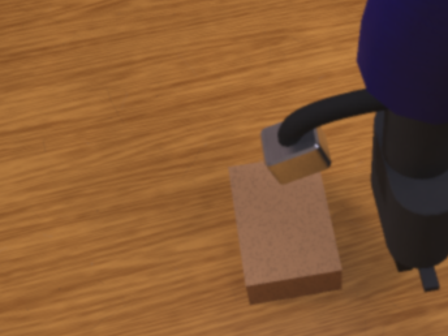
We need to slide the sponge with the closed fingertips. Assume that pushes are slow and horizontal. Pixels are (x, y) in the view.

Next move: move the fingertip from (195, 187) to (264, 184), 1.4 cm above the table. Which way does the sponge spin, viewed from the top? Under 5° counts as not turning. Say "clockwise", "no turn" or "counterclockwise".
clockwise
